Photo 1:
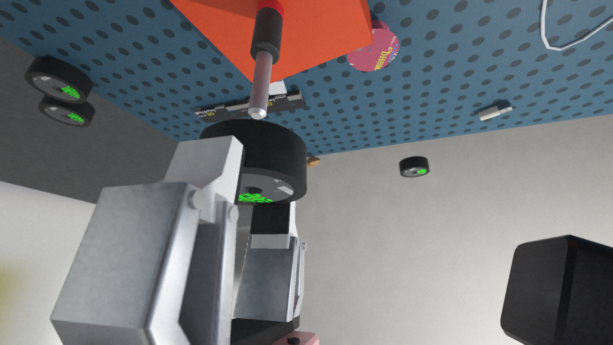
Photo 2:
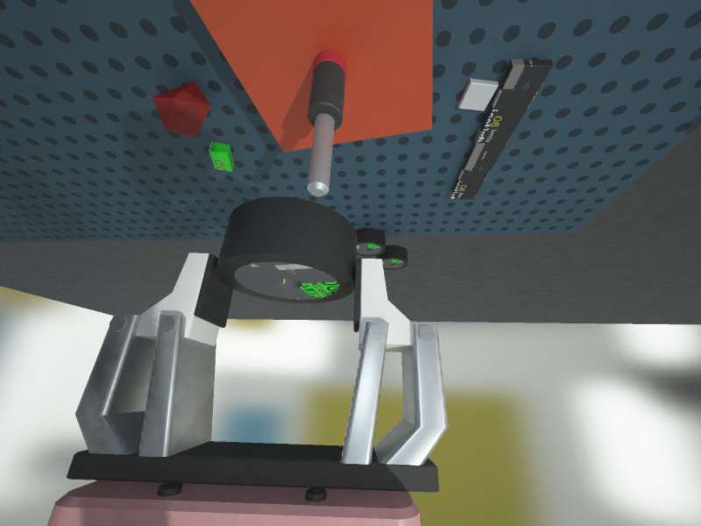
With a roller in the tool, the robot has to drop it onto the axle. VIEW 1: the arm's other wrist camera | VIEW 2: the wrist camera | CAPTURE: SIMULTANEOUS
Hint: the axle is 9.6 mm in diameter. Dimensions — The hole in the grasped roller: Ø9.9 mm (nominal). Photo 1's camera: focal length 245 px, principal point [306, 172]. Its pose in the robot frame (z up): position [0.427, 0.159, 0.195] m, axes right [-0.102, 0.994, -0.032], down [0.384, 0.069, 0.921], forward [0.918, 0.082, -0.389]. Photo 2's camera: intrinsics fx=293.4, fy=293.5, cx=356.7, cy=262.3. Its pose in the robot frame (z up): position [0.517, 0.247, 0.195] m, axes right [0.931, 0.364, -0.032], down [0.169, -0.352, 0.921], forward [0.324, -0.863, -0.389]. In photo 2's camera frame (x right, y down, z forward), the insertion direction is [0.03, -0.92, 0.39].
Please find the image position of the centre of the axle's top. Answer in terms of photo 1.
[256, 116]
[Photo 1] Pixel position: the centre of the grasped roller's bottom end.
[255, 148]
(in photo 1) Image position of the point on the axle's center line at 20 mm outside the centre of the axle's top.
[252, 149]
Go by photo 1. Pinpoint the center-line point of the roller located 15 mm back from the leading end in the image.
[252, 178]
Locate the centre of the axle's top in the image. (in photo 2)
[317, 192]
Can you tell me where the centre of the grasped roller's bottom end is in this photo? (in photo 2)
[295, 234]
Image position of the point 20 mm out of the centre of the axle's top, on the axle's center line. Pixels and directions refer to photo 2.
[313, 233]
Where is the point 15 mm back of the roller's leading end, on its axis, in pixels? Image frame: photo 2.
[290, 269]
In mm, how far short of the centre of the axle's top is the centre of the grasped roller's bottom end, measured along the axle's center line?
23 mm
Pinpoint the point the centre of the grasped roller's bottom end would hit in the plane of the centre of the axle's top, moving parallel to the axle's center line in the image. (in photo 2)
[301, 185]
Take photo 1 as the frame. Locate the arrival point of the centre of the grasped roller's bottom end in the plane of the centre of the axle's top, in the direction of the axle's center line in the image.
[260, 107]
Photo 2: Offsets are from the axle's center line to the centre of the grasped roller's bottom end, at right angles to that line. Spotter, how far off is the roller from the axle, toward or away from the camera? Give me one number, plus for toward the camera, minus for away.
+4 mm
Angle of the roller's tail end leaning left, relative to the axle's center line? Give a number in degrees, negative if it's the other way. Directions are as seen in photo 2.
+1
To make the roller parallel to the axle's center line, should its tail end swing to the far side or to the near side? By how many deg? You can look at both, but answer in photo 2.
2° to the far side
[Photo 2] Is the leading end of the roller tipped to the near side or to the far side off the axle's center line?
Far side
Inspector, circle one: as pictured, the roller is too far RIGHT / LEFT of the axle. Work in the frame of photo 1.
Right
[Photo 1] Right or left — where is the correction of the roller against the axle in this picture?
Left
